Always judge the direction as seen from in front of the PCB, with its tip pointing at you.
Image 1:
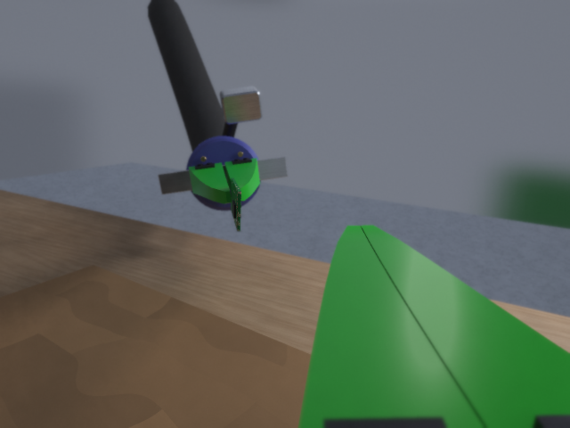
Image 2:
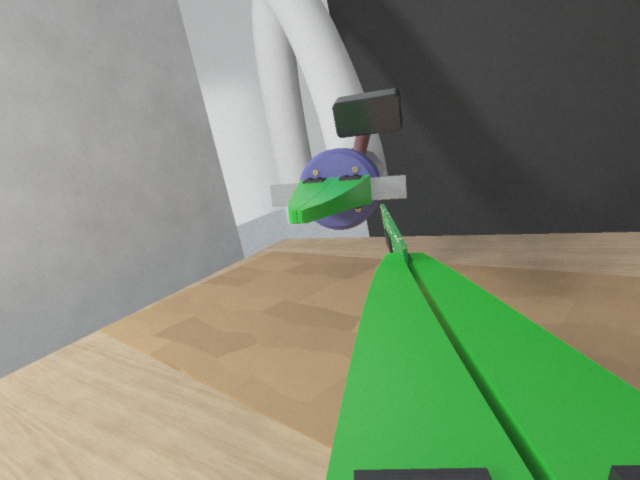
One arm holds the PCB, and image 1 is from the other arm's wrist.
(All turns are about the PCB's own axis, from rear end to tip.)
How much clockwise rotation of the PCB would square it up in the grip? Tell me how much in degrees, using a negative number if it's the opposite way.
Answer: -9.8
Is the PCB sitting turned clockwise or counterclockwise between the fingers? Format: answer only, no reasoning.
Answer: clockwise
